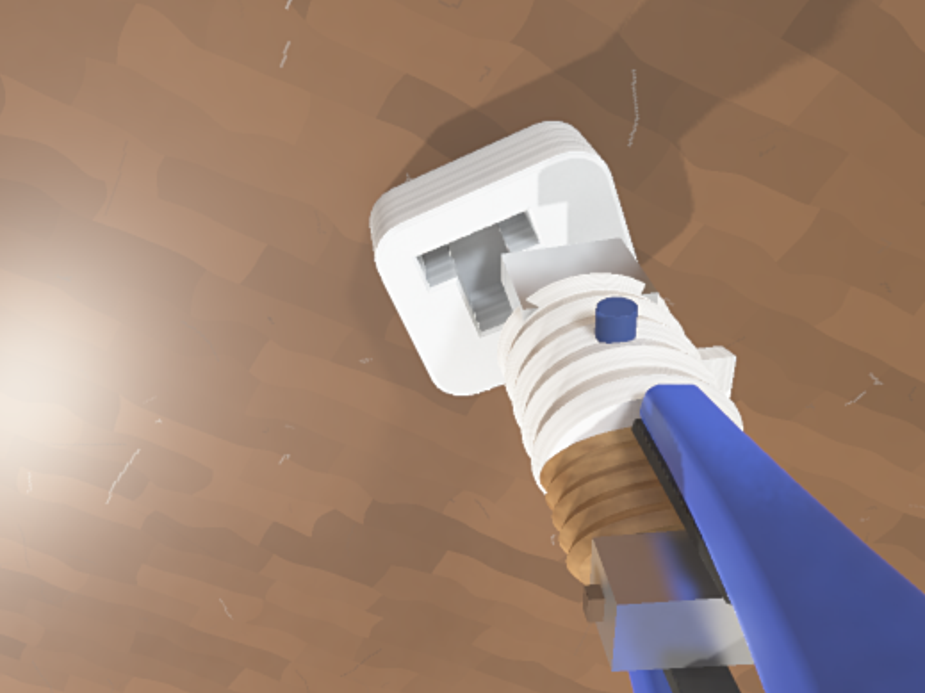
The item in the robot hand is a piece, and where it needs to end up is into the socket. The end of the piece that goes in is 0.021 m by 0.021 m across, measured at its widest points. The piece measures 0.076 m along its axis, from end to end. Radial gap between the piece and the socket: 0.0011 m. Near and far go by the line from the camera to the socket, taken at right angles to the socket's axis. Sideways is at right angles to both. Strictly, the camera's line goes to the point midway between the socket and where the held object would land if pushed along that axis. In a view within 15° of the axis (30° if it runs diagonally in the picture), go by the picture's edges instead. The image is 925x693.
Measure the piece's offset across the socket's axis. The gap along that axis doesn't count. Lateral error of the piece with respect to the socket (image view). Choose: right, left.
Right
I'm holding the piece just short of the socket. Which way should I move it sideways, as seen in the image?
Left.
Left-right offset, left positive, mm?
-10.7 mm
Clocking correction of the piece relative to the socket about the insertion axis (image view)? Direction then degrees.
CCW 17 deg
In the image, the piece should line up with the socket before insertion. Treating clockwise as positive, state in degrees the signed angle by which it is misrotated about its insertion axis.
+17°
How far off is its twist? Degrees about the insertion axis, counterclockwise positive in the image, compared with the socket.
-17
